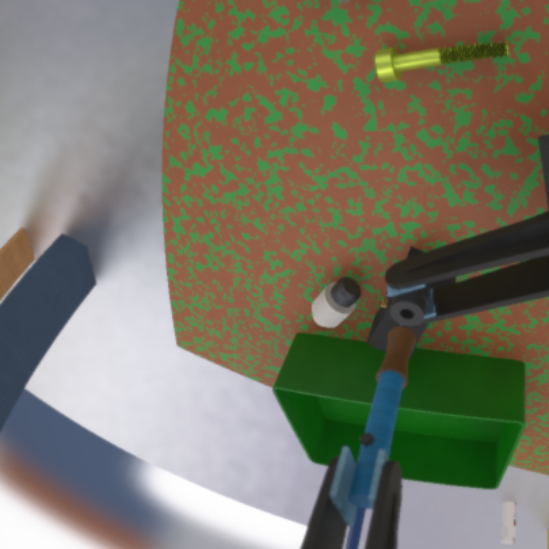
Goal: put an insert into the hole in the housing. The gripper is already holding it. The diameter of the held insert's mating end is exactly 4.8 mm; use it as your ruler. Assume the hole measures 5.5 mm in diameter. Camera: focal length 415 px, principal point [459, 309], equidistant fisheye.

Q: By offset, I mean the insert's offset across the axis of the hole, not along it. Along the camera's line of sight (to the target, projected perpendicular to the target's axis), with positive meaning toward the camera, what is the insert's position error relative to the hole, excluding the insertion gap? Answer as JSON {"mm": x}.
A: {"mm": 2.9}
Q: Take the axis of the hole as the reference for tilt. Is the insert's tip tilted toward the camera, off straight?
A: No.
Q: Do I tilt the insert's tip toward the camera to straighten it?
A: Yes.
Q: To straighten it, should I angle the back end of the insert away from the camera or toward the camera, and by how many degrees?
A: Away from the camera, 10 degrees
